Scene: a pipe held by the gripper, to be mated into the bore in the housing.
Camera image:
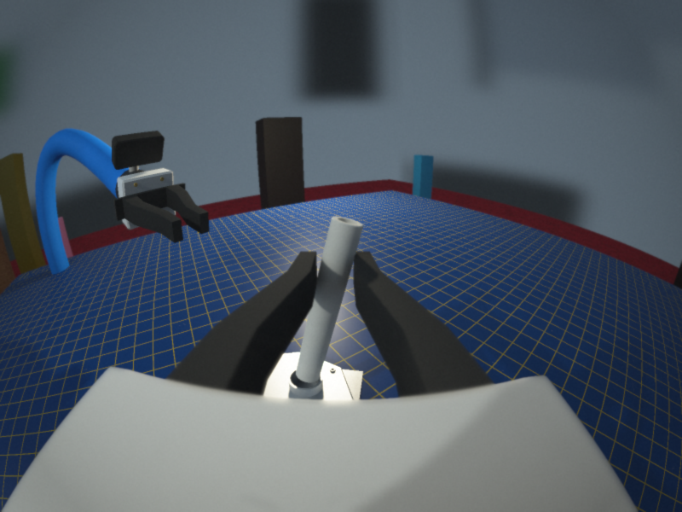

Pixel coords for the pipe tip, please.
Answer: [307, 373]

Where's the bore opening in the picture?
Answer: [305, 377]

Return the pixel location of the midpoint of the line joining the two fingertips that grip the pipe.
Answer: [335, 267]

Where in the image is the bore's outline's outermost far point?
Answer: [304, 367]

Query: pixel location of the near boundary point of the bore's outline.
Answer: [306, 387]

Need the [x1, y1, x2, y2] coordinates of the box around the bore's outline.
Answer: [291, 367, 319, 387]

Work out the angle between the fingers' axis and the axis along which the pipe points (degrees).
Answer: 90

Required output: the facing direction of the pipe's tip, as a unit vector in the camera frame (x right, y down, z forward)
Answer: [-0.24, 0.92, 0.31]

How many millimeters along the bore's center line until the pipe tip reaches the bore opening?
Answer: 2.2 mm

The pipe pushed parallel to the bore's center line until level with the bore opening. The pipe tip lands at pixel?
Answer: [308, 376]

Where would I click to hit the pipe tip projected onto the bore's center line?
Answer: [305, 375]

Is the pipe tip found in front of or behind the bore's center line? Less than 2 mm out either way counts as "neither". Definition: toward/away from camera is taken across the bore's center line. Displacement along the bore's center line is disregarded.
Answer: neither

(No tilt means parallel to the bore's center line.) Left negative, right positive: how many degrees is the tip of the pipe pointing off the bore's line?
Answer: -14°

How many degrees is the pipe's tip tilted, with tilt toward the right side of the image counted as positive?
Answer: -14°

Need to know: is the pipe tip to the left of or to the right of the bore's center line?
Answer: Right

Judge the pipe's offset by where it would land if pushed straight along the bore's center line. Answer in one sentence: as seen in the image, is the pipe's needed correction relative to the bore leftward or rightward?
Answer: Its needed correction is leftward.
